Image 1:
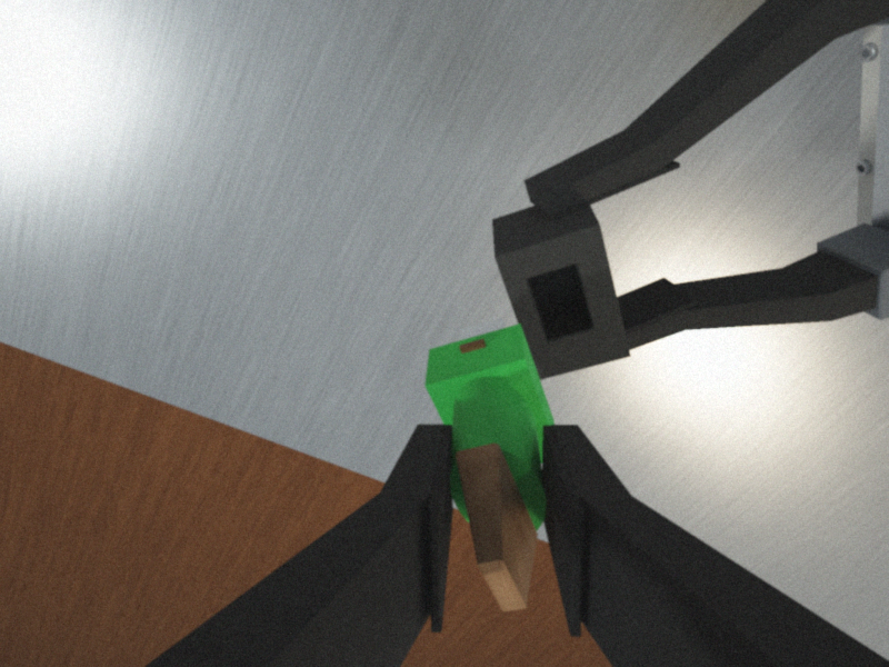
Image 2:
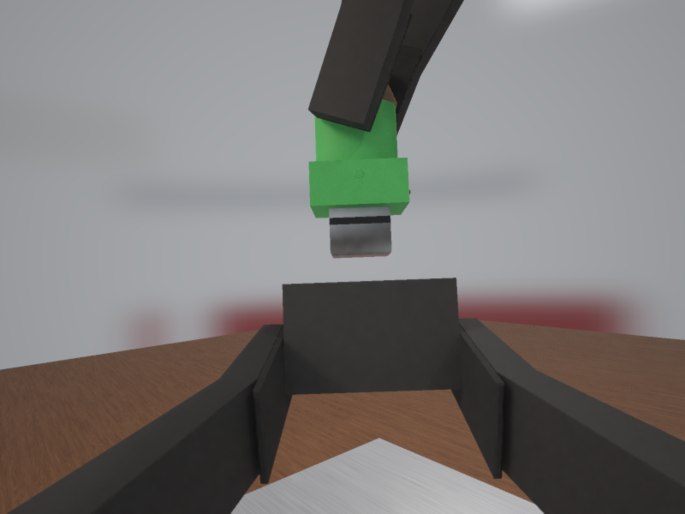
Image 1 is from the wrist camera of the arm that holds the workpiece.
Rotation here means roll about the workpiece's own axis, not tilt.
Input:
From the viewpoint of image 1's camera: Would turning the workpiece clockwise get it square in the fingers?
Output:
Yes
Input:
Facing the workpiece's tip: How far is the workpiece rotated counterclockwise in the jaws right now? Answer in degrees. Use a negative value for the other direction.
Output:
-18
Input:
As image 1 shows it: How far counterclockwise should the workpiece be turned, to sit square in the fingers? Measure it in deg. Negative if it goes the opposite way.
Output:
-18
